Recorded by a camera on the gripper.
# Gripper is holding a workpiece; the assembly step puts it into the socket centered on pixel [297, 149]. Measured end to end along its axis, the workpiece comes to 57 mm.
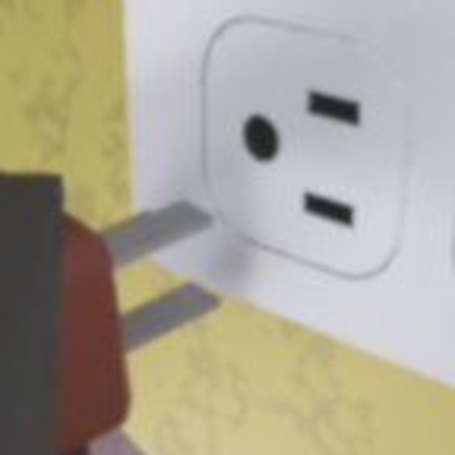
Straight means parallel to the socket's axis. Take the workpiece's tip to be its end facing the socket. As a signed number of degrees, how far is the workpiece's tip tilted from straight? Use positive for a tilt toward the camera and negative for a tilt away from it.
+11.6°
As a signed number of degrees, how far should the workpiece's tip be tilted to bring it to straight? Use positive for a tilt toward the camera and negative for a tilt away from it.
-11.6°
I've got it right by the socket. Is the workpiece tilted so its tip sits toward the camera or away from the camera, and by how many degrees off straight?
Tip toward the camera, 11.6°
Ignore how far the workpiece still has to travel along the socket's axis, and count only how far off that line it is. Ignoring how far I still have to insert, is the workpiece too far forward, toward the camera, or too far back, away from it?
It's too far back.
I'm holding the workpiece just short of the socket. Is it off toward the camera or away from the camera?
It's off away from the camera.
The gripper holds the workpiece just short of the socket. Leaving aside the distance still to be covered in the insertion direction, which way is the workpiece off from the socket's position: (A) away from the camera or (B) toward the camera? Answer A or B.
A
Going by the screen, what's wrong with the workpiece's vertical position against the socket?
It's low
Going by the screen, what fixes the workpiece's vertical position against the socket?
Bring it higher
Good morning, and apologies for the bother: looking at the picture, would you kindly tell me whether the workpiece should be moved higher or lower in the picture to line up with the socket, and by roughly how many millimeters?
Higher, by 5.0 mm
